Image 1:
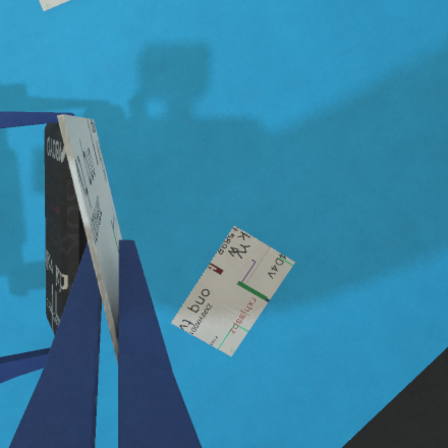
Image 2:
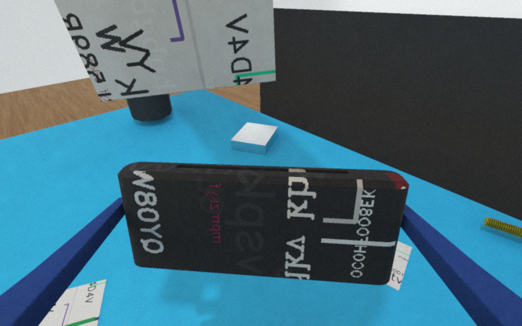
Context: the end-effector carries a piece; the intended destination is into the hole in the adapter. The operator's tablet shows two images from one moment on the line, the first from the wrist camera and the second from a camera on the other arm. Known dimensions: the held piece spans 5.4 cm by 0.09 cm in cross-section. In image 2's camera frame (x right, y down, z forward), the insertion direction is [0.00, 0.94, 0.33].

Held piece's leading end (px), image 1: (112, 203)
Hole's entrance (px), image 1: (82, 249)
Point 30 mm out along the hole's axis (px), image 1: (106, 277)
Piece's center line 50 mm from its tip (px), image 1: (109, 240)
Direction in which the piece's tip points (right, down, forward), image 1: [0.01, -0.11, 0.99]
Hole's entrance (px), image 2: (259, 169)
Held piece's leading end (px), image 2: (190, 90)
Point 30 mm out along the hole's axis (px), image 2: (259, 70)
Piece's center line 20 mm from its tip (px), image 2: (173, 18)
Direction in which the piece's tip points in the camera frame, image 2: [0.07, 0.79, 0.61]
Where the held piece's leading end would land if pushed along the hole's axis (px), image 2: (196, 163)
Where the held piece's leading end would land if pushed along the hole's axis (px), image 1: (91, 190)

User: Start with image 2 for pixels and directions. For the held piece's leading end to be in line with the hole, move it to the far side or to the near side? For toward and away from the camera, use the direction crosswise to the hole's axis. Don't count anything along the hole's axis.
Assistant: Near side

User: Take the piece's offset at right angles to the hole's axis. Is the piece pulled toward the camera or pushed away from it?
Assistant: pushed

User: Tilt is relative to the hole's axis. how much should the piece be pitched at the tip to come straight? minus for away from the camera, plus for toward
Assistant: +17.5°

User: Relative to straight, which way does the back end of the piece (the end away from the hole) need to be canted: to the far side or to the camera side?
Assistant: Far side

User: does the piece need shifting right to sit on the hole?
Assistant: yes

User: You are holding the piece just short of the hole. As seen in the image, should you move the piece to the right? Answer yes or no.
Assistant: Yes

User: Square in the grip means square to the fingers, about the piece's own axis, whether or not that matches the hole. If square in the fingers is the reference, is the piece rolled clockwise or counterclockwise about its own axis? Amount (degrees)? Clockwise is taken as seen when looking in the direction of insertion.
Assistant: Counterclockwise, 13.4 degrees

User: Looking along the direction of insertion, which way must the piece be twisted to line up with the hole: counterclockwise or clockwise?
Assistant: clockwise

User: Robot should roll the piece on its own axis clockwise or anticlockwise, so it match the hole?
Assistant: clockwise

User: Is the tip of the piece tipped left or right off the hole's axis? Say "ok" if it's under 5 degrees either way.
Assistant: Right

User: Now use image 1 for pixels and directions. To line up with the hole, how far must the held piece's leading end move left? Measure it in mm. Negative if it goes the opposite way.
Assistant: 3.6

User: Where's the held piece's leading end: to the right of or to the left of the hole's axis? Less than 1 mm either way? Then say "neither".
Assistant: Right
